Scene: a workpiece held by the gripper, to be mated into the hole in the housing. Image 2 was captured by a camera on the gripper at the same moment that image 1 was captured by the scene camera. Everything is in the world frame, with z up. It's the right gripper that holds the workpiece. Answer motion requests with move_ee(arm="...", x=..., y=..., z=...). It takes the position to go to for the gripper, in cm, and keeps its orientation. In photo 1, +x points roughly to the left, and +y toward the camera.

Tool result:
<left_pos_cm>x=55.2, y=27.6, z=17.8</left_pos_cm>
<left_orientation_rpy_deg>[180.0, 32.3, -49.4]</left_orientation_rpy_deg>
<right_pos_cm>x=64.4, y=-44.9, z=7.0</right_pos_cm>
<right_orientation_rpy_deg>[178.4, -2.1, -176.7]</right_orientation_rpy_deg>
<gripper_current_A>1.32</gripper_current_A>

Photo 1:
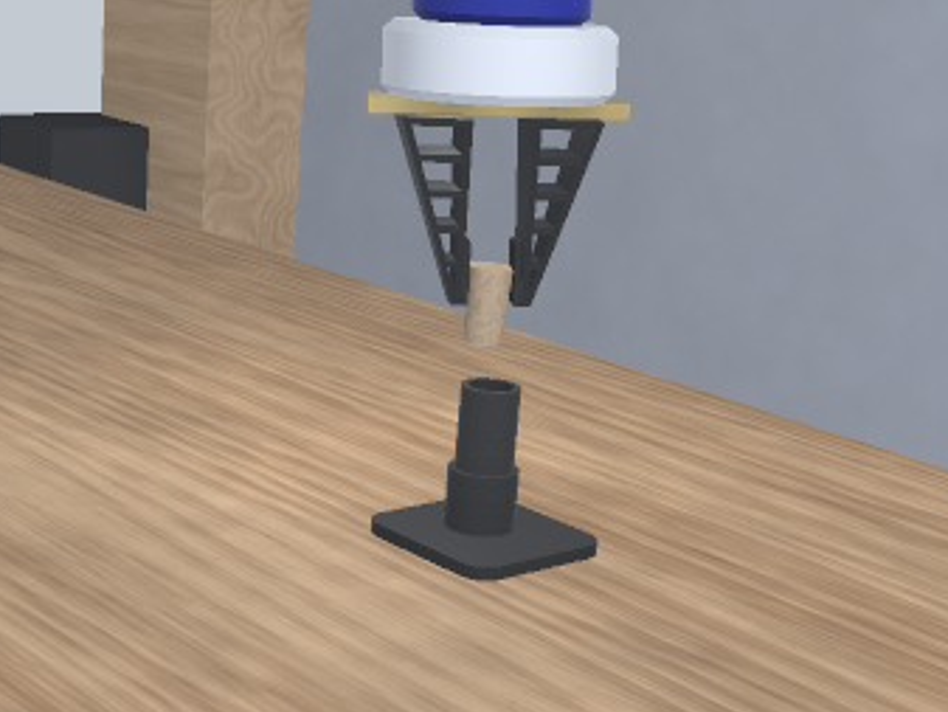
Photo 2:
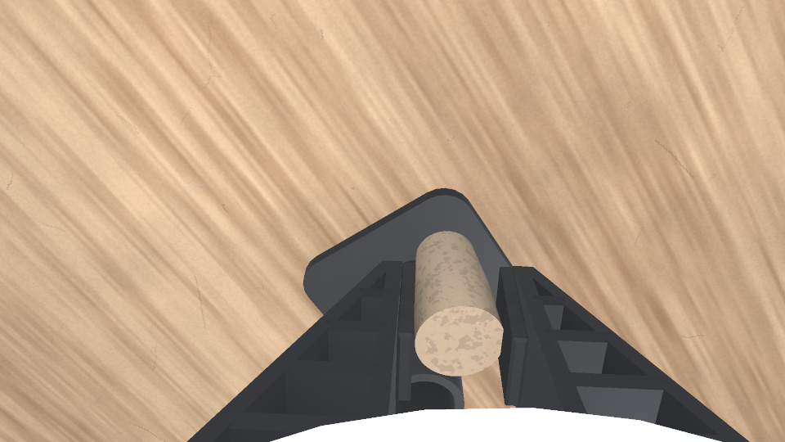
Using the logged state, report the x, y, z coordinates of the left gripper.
x=55.2, y=27.6, z=17.8
